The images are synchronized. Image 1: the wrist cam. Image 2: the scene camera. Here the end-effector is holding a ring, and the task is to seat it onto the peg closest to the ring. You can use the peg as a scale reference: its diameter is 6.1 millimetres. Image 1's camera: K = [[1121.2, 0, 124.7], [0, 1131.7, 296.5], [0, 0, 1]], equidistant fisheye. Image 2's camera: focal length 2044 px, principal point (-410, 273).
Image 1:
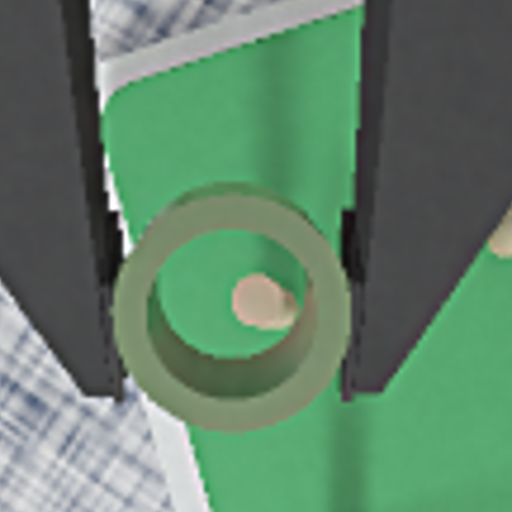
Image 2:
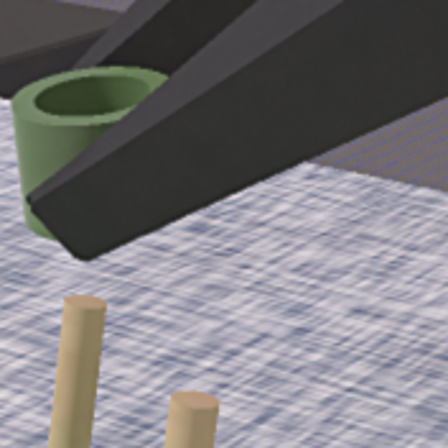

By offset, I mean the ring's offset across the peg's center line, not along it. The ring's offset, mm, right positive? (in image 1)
-1.6 mm
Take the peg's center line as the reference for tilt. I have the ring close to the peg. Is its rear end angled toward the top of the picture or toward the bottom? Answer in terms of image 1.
Bottom
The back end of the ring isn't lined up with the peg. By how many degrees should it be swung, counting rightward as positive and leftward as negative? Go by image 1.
-6.2°
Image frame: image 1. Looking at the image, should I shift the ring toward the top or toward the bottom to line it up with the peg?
Shift it toward the bottom of the image.
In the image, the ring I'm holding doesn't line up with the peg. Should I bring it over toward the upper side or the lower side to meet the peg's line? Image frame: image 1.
lower
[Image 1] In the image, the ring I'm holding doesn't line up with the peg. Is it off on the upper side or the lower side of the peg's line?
upper
